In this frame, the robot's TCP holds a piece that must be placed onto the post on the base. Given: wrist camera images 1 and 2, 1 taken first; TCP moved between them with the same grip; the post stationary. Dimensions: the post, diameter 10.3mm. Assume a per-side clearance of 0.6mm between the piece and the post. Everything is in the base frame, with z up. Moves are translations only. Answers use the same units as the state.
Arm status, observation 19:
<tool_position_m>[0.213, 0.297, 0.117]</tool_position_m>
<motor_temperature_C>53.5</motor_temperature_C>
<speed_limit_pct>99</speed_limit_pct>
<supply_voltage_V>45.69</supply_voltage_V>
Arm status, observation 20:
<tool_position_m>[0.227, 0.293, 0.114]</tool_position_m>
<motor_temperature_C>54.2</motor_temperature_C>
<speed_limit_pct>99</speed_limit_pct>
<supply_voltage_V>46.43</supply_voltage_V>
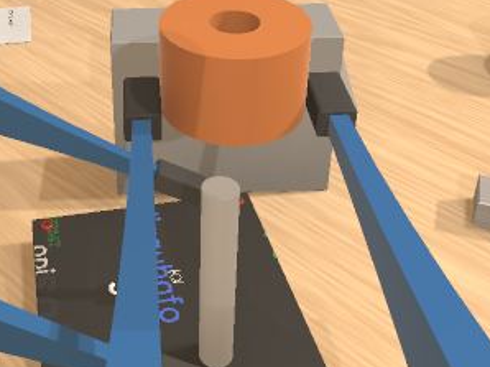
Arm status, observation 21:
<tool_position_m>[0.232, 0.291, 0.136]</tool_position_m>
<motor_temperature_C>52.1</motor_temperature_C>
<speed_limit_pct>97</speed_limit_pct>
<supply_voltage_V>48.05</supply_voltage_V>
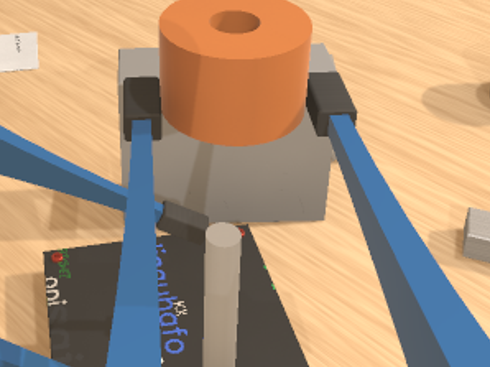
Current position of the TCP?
[0.232, 0.291, 0.136]

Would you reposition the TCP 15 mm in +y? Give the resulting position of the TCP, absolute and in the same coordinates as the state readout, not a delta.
[0.232, 0.306, 0.136]
